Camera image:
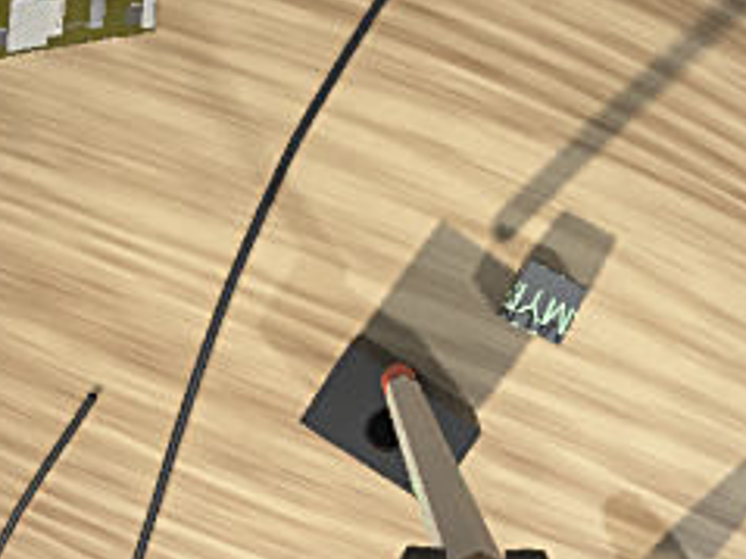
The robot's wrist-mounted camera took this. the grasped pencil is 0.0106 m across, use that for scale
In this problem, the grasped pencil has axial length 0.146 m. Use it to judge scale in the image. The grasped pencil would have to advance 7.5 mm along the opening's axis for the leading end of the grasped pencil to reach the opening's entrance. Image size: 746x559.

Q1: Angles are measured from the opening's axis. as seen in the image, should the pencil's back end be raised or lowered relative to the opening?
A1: it should be raised.

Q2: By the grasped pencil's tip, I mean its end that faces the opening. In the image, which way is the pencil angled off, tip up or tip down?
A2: Tip up
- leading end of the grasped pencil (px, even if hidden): (398, 379)
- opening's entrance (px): (387, 429)
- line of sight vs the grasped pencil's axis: 15°
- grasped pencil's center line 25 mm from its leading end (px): (406, 400)
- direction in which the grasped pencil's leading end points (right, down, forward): [-0.20, -0.32, 0.93]

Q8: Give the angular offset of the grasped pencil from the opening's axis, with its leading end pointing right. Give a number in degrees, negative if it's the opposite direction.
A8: -7

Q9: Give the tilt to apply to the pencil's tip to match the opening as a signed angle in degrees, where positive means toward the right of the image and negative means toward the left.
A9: +7°

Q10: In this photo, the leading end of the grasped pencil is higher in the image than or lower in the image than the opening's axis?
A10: higher

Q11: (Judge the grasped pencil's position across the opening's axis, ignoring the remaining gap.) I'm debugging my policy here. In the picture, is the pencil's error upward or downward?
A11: Upward
